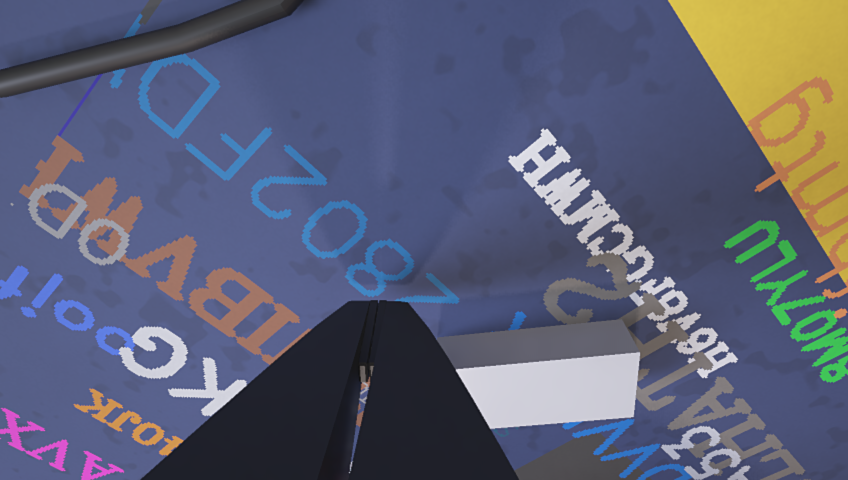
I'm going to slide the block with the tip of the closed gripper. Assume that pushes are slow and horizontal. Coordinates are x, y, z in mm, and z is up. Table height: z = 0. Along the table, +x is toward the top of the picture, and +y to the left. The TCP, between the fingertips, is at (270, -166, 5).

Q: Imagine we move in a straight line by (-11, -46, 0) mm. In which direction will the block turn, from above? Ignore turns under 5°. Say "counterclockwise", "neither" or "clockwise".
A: clockwise

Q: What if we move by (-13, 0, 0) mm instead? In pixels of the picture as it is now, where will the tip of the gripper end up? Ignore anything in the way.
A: (381, 352)

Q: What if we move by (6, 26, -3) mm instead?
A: (264, 277)

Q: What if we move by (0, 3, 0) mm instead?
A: (366, 307)

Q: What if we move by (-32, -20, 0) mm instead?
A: (463, 411)

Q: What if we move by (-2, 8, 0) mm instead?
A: (343, 316)
